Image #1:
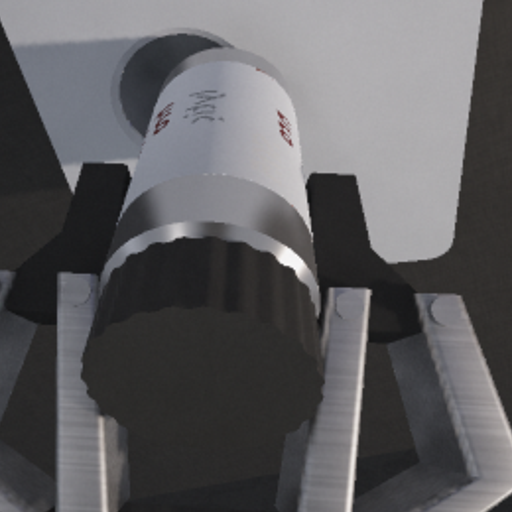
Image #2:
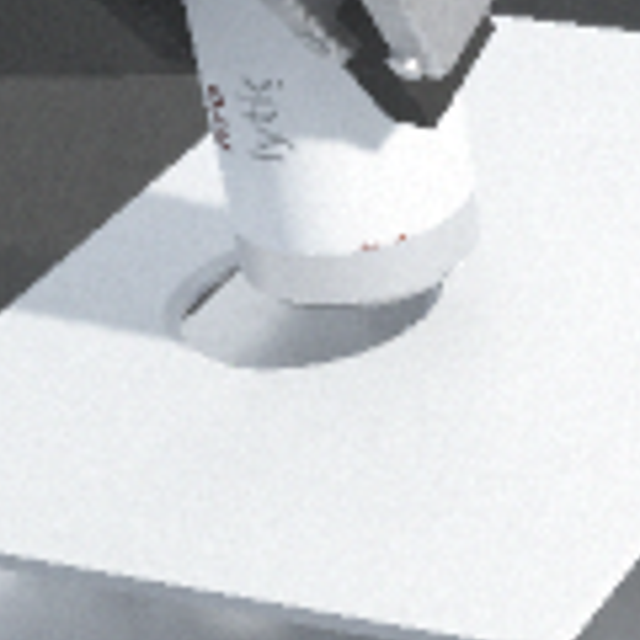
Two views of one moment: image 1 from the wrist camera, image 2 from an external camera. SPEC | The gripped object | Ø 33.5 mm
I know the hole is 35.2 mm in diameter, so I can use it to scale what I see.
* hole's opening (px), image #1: (184, 100)
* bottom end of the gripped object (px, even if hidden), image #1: (225, 109)
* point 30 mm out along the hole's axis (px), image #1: (174, 162)
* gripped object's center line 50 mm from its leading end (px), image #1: (213, 245)
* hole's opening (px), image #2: (303, 297)
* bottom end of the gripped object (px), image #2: (363, 257)
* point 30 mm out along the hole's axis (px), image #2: (271, 110)
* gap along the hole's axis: 8.3 mm
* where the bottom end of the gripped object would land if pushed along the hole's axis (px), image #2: (372, 308)
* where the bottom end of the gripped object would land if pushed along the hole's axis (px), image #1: (225, 95)
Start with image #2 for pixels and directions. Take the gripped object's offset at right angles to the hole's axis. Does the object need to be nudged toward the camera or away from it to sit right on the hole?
Away from it
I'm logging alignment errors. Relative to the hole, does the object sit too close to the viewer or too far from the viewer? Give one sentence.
It sits too close to the viewer.
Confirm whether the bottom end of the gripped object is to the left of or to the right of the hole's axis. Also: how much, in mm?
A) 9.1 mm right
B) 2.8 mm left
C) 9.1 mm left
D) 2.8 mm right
A
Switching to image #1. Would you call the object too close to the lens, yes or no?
Yes
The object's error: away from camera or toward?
Toward the camera.
